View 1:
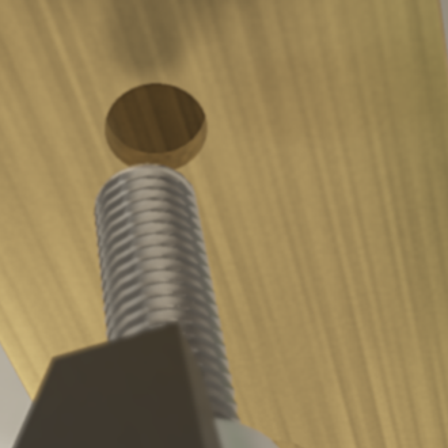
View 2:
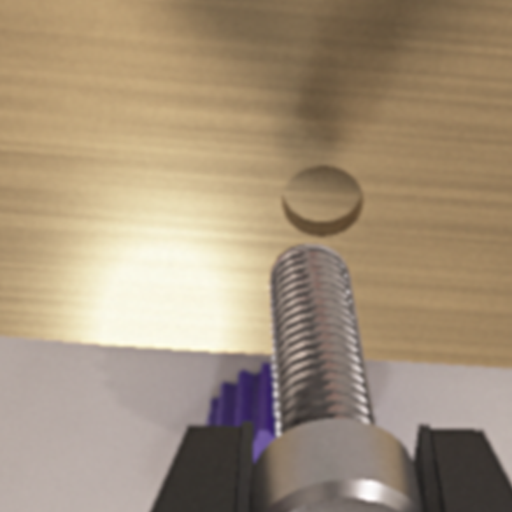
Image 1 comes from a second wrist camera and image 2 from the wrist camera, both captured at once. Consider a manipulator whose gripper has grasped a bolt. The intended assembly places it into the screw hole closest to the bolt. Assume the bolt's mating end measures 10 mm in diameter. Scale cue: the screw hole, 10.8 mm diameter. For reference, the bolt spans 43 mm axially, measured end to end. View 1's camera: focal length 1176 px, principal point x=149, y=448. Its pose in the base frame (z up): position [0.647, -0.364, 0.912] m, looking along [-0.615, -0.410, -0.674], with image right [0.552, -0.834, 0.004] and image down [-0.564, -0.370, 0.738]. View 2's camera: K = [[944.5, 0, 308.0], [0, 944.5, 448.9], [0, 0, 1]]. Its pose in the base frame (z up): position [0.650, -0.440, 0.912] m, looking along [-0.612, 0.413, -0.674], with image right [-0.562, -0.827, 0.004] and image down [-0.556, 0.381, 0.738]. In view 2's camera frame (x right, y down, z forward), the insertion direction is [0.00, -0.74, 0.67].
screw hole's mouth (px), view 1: x=156, y=129
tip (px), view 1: x=144, y=204
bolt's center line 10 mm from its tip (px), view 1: x=154, y=273
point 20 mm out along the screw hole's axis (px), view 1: x=157, y=249
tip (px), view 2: x=309, y=276
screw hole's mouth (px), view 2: x=322, y=202
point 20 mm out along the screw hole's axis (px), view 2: x=325, y=298
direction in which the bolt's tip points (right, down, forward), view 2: [-0.06, -0.69, 0.72]
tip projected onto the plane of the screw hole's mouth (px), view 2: x=308, y=205
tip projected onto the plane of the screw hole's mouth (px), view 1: x=144, y=116
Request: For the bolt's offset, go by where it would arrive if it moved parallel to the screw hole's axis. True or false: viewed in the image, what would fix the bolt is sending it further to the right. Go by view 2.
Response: True
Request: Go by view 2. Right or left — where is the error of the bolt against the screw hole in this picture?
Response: Left
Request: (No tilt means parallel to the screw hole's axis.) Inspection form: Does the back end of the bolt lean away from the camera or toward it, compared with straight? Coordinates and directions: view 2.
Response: The back end leans 4° toward the camera.
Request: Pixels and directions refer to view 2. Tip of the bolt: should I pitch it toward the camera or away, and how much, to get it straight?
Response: Toward, 4°
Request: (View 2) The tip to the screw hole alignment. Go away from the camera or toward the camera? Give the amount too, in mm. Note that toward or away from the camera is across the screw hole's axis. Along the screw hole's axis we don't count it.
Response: 0 mm
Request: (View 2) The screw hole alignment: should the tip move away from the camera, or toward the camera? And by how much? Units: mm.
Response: 0 mm
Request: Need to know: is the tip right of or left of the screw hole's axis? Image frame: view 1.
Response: left
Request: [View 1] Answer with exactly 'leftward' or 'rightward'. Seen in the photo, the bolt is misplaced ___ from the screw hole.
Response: leftward
